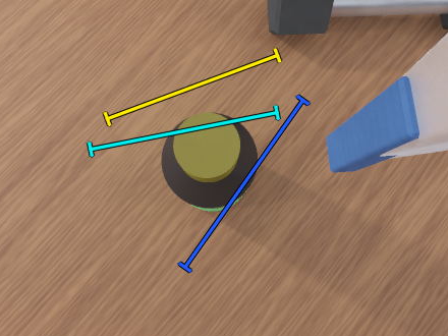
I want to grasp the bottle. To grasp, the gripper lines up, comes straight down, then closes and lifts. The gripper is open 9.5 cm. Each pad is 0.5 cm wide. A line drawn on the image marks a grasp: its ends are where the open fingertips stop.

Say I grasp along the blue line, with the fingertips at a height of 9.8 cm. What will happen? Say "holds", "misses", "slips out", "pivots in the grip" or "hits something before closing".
misses
